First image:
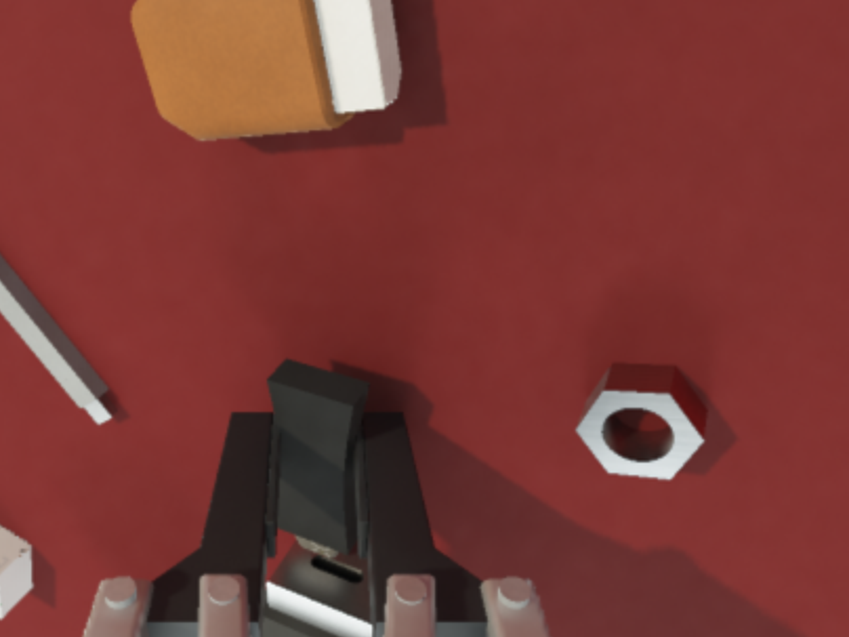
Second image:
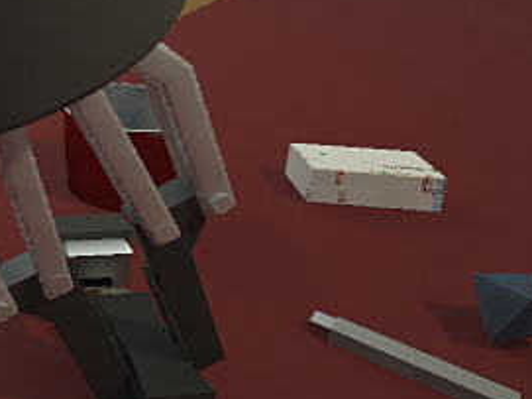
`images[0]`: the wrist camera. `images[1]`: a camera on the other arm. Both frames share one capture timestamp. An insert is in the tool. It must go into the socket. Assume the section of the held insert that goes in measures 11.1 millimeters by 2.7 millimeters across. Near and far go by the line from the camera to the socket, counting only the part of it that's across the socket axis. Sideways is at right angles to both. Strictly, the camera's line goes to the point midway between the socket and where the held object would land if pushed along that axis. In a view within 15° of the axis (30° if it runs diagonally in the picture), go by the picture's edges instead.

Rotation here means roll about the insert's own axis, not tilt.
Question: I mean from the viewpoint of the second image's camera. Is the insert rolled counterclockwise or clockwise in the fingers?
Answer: Clockwise
